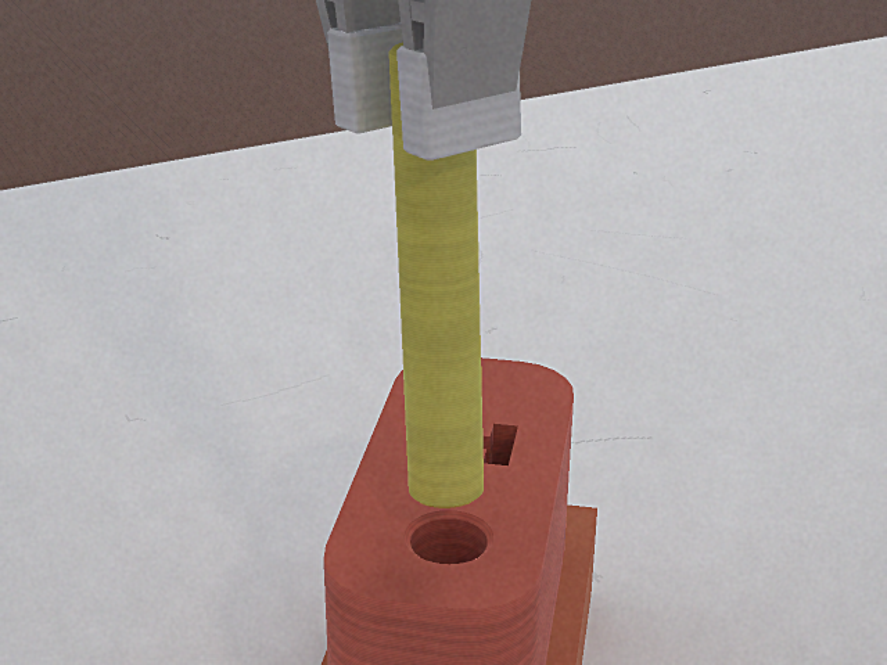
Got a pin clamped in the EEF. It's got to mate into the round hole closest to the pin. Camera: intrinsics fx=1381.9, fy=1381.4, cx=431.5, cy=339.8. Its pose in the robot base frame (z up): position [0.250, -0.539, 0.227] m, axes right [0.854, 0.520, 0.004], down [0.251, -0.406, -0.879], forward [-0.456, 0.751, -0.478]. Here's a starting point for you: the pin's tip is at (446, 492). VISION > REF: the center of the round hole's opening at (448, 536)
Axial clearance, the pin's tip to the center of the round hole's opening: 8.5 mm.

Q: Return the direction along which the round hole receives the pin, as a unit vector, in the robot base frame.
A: [0.00, 0.00, -1.00]
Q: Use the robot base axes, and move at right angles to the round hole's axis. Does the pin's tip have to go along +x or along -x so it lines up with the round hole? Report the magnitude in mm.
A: 0.5 mm +x
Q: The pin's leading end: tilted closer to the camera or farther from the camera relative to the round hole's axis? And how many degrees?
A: 7° closer
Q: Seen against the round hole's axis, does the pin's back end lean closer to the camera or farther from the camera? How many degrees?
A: 7° farther
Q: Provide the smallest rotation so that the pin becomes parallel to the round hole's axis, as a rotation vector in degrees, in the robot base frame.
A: [4, 5, 0]
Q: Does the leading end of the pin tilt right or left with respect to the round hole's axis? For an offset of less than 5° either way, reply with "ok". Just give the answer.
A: ok
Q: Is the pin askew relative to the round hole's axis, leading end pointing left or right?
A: right
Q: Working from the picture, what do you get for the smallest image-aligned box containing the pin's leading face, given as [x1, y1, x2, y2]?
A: [413, 476, 479, 508]
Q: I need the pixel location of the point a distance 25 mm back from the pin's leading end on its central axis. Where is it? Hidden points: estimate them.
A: (441, 345)
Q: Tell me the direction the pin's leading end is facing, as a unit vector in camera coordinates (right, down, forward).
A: [0.03, 0.93, 0.37]
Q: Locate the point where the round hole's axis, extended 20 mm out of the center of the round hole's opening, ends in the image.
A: (450, 431)
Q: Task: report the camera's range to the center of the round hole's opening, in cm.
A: 22.4 cm
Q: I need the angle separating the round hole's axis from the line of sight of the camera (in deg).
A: 53
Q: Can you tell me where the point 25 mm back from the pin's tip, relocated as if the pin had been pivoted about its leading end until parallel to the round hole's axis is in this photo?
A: (447, 353)
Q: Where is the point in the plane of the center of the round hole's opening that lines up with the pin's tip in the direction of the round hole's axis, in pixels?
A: (445, 535)
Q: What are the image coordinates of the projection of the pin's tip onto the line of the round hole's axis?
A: (449, 492)
